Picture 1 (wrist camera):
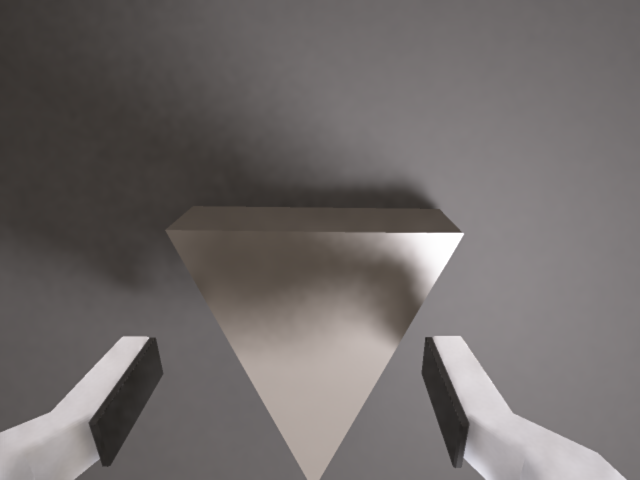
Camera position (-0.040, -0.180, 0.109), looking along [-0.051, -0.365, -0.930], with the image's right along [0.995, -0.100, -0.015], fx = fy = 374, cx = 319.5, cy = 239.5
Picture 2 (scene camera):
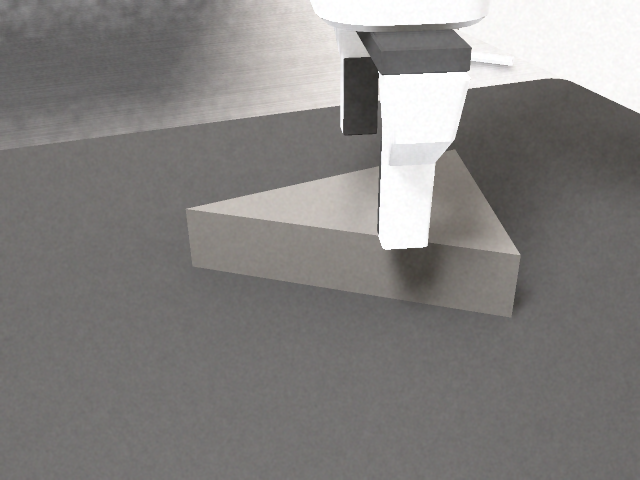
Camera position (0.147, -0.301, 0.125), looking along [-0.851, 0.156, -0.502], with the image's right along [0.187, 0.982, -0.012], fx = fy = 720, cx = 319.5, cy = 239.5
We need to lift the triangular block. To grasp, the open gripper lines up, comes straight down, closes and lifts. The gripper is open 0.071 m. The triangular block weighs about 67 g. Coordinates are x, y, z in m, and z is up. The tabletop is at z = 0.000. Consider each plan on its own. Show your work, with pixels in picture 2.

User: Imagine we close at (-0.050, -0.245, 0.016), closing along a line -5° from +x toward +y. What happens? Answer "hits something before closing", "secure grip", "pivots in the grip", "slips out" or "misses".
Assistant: Open fingertips: (362, 168) and (401, 273)
Their height above the table: 0.016 m
Way in: clear.
The fingers overlap it by 0.005 m from their tips.
Width at the pads: 0.052 m
Once gripped, the pads press on it about 20° from head-on.
Weight: about 67 g
Center of mass: (384, 228), 0.002 m horizontally from the middle of where it's gripped
The pads can hold that.
Answer: secure grip

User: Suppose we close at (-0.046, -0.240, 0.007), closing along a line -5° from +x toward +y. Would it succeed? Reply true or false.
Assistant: Open fingertips: (378, 194) and (421, 306)
Their height above the table: 0.007 m
Way in: clear.
The fingers overlap it by 0.015 m from their tips.
Width at the pads: 0.057 m
Once gripped, the pads press on it about 20° from head-on.
Weight: about 67 g
Center of mass: (384, 228), 0.004 m horizontally from the middle of where it's gripped
The pads can hold that.
Answer: true

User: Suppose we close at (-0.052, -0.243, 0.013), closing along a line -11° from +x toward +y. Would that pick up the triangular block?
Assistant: Open fingertips: (377, 173) and (395, 278)
Their height above the table: 0.013 m
Way in: clear.
The fingers overlap it by 0.008 m from their tips.
Width at the pads: 0.054 m
Once gripped, the pads press on it about 20° from head-on.
Weight: about 67 g
Center of mass: (384, 228), 0.001 m horizontally from the middle of where it's gripped
The pads can hold that.
Answer: Yes
